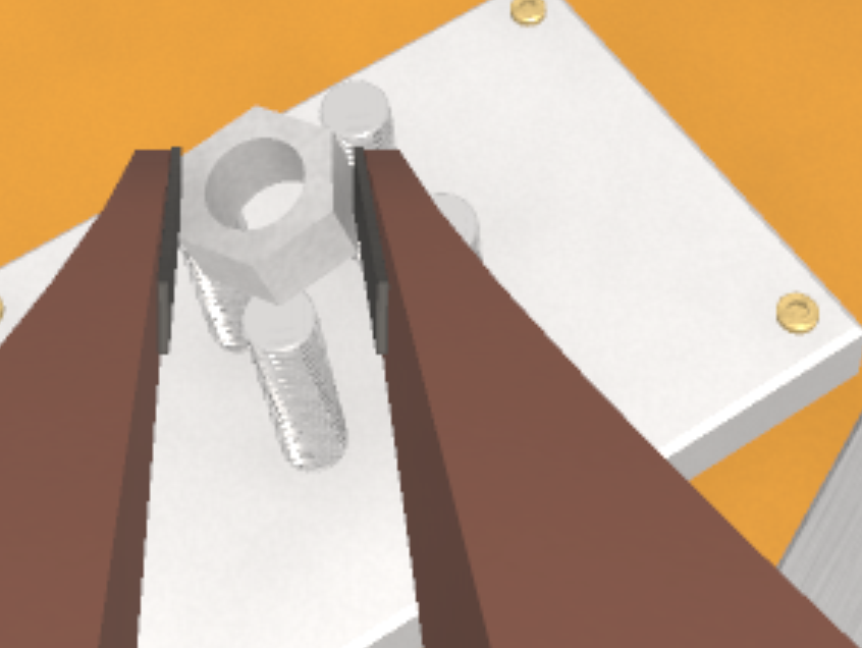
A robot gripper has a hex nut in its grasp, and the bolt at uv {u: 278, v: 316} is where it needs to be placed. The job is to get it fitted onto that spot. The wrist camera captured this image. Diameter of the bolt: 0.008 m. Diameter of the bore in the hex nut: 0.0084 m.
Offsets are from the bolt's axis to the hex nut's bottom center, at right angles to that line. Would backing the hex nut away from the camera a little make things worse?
No
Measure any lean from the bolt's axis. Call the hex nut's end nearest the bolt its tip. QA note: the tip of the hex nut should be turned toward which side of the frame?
Left
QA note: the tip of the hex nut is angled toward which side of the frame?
Right
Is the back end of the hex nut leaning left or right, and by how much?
Left, 10°
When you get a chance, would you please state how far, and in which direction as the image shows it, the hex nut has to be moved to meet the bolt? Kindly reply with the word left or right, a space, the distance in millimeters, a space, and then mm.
left 2.5 mm
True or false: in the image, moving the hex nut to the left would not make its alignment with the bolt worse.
True
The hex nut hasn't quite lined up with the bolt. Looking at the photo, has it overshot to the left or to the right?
It has overshot to the right.
